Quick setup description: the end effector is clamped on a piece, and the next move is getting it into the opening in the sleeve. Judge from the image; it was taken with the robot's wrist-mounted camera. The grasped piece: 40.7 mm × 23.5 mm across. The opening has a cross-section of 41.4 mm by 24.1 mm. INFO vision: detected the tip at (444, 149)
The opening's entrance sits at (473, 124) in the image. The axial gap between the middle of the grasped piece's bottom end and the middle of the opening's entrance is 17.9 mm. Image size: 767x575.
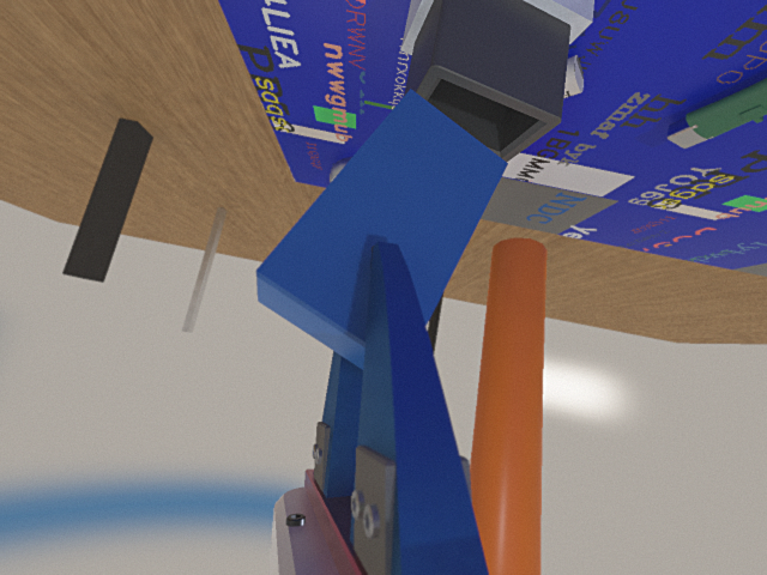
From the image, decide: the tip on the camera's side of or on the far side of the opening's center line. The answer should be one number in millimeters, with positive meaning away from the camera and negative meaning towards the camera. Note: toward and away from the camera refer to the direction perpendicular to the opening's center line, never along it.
-8.9
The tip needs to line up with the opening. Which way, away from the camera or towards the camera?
away
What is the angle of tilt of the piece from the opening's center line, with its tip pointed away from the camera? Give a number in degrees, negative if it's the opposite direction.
+20
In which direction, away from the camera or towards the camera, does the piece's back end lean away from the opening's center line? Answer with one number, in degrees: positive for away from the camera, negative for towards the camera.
-20
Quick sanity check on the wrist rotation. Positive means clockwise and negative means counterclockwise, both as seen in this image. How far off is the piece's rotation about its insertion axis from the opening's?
-2°
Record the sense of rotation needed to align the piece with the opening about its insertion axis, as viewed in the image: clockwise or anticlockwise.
clockwise
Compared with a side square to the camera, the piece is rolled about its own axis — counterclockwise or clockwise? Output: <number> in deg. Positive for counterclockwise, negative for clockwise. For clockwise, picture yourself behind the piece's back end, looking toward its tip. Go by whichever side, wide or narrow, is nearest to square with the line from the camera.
-2
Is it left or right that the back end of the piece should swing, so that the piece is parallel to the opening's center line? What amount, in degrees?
right, 16 deg
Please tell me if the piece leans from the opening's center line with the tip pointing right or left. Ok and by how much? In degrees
right, 16 deg
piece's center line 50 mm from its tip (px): (378, 247)
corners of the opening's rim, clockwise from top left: (440, 83), (539, 124), (499, 155), (414, 124)
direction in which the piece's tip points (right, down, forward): [0.47, -0.77, 0.43]
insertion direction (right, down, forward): [0.18, -0.97, 0.17]
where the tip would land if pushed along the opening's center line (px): (451, 106)
